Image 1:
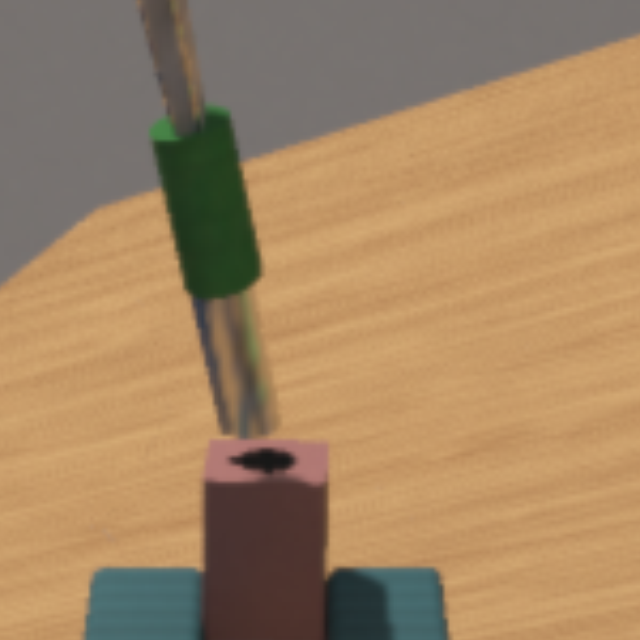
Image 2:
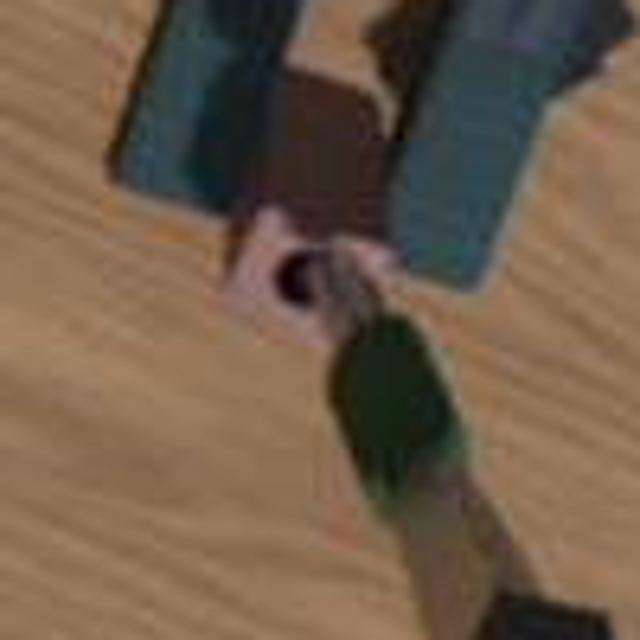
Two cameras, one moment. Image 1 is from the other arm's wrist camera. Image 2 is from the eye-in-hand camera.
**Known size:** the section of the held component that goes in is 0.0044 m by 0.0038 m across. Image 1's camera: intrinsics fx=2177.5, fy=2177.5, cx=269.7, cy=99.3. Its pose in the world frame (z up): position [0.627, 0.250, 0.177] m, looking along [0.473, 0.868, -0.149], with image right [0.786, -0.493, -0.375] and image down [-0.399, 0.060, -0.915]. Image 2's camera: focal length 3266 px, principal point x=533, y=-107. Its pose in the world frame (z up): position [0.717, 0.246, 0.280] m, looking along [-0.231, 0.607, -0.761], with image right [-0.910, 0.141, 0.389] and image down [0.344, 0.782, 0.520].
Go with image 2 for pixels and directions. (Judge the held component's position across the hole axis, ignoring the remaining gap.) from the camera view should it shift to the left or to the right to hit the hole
to the left
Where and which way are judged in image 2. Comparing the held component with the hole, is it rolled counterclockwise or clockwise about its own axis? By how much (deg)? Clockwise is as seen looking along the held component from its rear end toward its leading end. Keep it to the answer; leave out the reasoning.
0 degrees
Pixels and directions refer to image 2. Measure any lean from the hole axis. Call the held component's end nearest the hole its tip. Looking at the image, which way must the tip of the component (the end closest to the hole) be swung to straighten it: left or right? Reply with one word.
right
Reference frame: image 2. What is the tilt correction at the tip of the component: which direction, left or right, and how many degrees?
Right, 11°
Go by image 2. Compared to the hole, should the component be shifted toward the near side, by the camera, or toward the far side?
Toward the far side, 2 mm.
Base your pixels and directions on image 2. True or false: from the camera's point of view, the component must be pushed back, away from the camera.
True
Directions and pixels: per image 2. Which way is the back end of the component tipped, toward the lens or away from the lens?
Away from the lens
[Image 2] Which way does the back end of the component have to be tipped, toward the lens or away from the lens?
Toward the lens
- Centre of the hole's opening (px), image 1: x=266, y=460
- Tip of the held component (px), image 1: x=256, y=427
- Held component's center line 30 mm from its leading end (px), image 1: x=167, y=22
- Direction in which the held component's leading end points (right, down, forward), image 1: [0.20, 0.94, 0.27]
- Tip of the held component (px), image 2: x=332, y=272
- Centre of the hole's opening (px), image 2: x=306, y=279
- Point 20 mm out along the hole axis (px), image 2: x=307, y=443
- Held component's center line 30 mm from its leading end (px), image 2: x=451, y=547
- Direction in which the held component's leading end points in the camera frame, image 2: [-0.27, -0.39, 0.88]
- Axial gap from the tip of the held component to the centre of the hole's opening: 4 mm
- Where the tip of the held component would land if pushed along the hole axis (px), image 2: x=332, y=245
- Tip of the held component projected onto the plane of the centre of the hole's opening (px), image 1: x=256, y=476
